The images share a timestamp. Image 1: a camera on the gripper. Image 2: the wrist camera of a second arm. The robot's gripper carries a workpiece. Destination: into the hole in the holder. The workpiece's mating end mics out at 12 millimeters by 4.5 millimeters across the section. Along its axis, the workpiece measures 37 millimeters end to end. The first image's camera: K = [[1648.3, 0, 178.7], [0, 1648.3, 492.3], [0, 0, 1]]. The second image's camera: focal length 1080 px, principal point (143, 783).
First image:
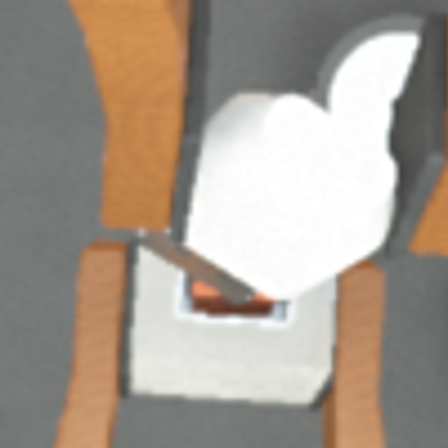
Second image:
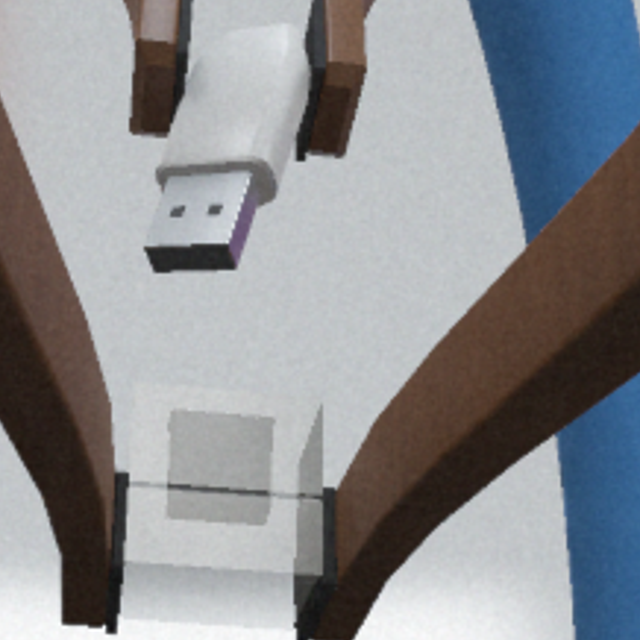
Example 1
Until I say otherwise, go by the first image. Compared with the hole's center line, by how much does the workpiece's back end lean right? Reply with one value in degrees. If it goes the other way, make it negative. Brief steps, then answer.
Tip at (198, 257)
30 mm back along its center line: (299, 177)
If it were straight, that would be at (212, 163)
The difference has a component of 88.7 px right
At about 12.24 px/mm, that's 88.7 / 12.24 = 7.2 mm
Its back end leans asin(7.2 / 30) = 14° that way, so its tip points left
Answer: +14
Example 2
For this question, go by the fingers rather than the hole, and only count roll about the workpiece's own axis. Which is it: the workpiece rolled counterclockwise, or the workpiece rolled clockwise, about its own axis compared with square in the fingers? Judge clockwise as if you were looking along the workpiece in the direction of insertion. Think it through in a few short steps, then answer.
Across its tip, its midline runs from (146, 225) to (248, 288)
Square in the fingers, that would run from (139, 249) to (255, 264)
So it's rolled about 24° clockwise
Answer: clockwise
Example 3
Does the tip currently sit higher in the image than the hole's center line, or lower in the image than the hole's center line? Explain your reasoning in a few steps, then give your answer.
Tip at (198, 257), hole at (235, 297)
Gap along the axis ≈ 22.9 mm
Pushed straight in, it lands at (190, 308)
Its miss has a component of 11.7 px down in the image
Scale that way ≈ 8.66 px/mm
Offset = 11.7 / 8.66 = 1.4 mm
Answer: lower
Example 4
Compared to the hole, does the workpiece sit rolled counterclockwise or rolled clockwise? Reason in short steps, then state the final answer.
Across its tip, its midline runs from (146, 225) to (248, 288)
Matched to the hole, that would run from (139, 249) to (255, 264)
So it's rolled about 25° clockwise
Answer: clockwise
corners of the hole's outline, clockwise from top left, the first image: (181, 272), (291, 279), (289, 322), (179, 315)
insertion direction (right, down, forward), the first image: [-0.03, 0.11, 0.99]
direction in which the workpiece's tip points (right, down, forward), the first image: [-0.27, 0.08, 0.96]
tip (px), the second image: (189, 259)
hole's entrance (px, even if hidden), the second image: (220, 426)
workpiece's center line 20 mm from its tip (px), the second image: (230, 139)
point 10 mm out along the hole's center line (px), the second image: (222, 357)
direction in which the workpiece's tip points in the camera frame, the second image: [-0.29, 0.92, -0.25]
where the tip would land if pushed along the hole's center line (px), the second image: (182, 415)
